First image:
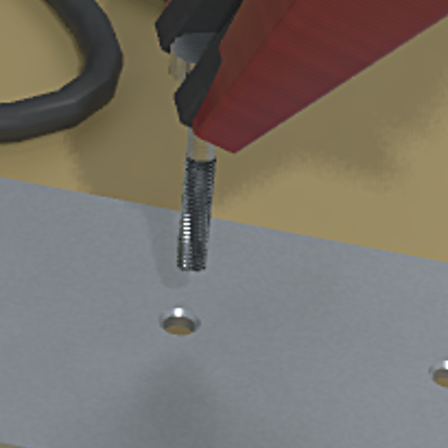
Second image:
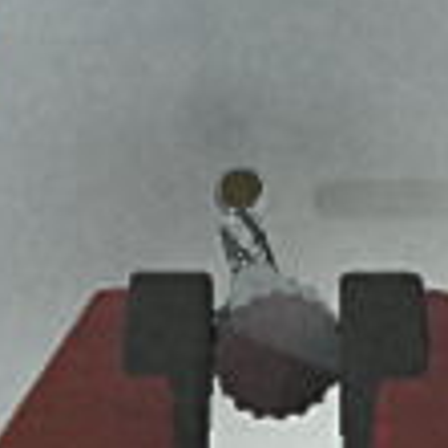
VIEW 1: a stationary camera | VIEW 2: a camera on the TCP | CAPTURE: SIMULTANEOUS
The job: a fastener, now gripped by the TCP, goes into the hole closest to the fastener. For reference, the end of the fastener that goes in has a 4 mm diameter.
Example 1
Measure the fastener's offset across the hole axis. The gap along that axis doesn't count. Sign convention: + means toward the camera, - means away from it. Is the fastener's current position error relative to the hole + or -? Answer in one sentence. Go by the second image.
The error is -.

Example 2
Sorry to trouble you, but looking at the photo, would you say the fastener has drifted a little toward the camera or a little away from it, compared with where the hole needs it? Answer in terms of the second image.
away

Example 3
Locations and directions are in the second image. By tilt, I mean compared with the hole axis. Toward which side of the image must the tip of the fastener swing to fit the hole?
Right
